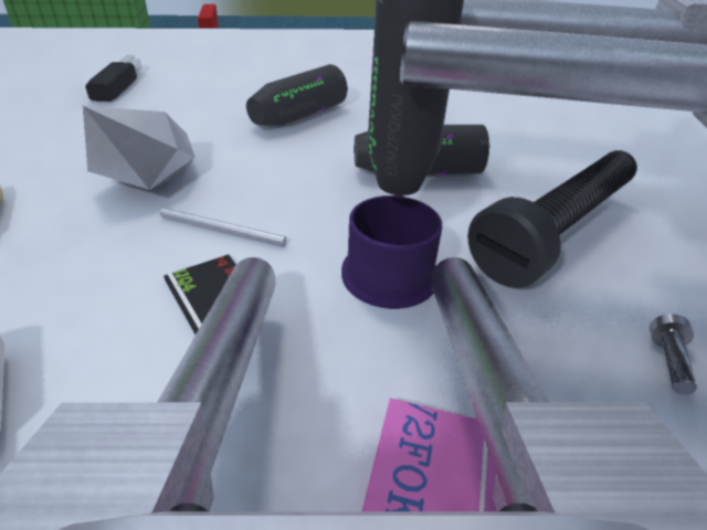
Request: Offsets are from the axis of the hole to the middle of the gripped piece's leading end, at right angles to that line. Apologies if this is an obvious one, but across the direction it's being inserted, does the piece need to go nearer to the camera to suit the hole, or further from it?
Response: nearer

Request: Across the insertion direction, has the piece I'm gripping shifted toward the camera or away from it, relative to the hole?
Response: It has shifted away from the camera.
